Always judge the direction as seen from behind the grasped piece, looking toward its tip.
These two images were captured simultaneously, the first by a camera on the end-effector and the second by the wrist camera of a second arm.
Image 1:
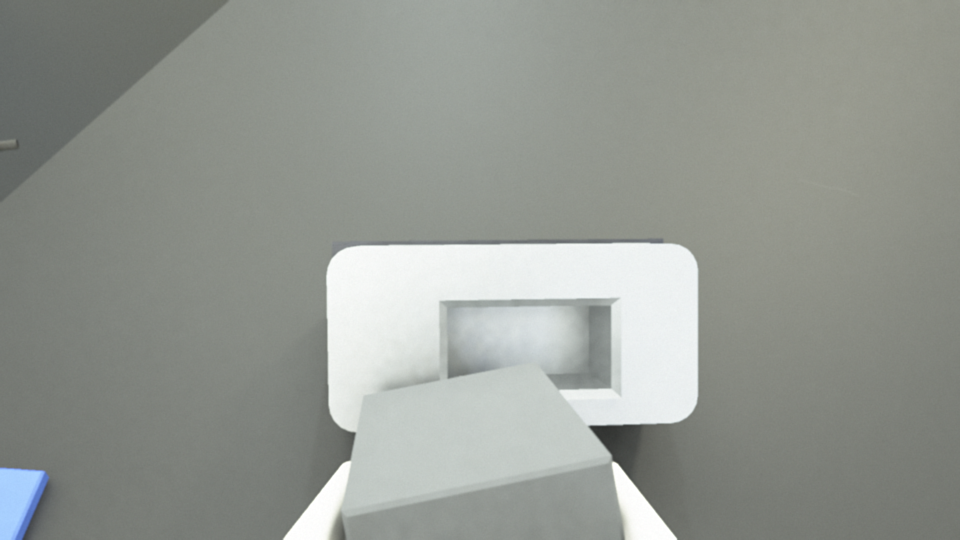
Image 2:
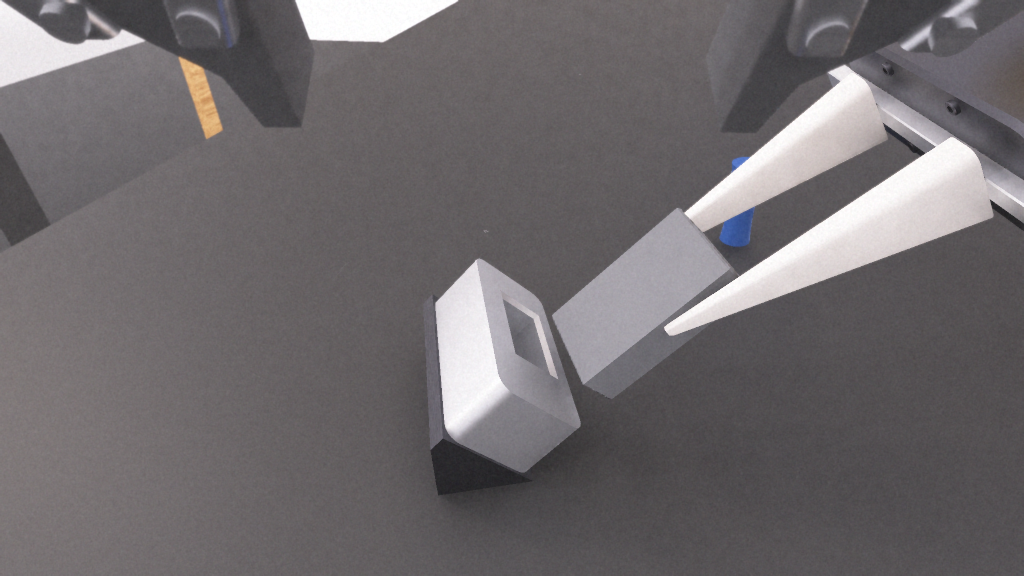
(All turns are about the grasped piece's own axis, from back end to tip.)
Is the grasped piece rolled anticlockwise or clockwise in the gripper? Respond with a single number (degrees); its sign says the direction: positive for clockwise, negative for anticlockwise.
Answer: -10
